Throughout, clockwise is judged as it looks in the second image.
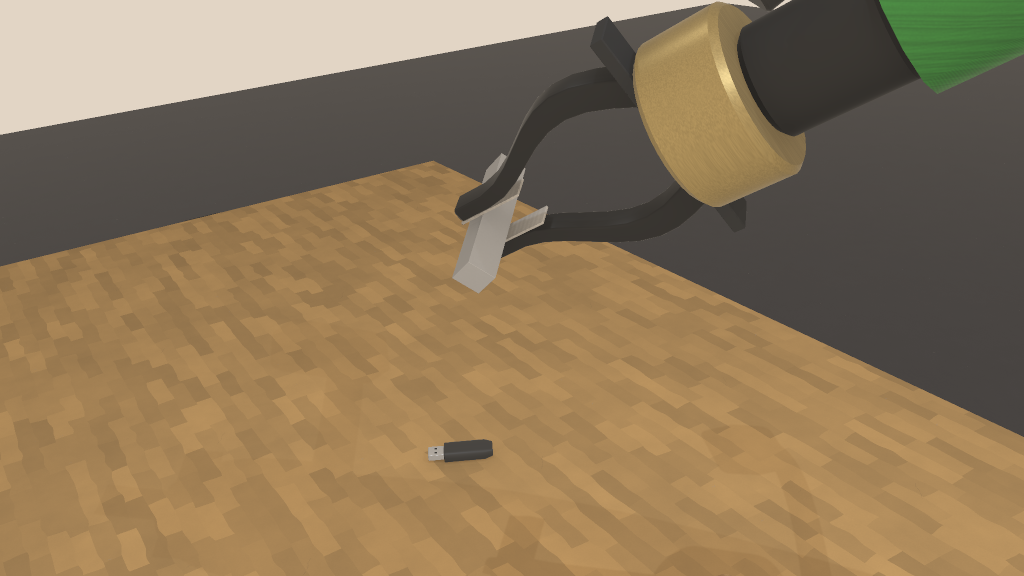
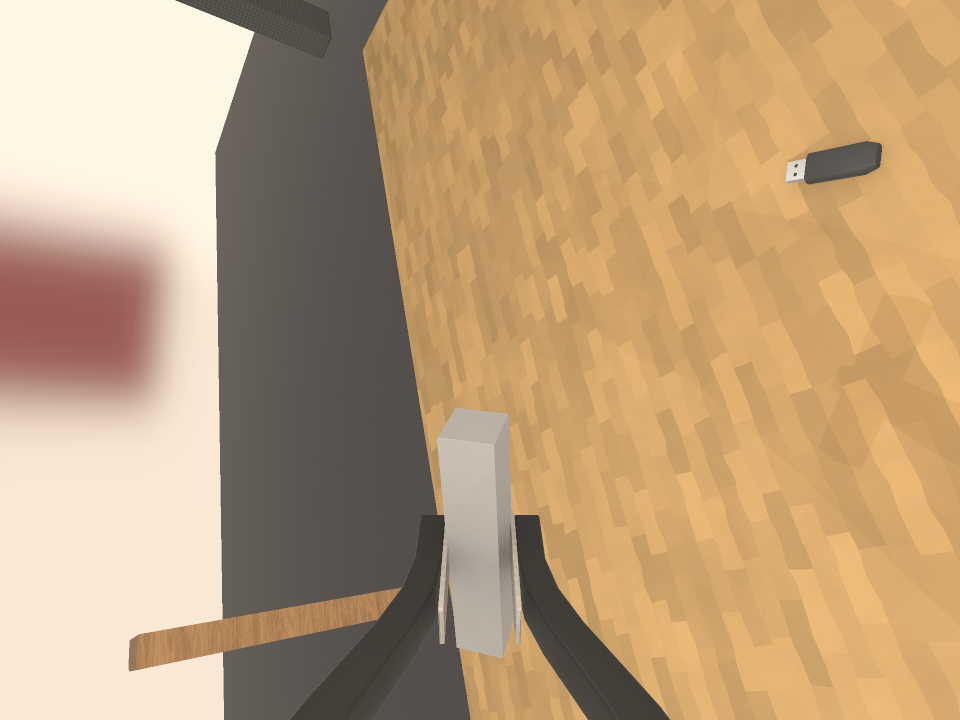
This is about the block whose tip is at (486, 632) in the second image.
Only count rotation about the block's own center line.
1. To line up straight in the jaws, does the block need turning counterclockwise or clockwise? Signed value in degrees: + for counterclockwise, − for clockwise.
16
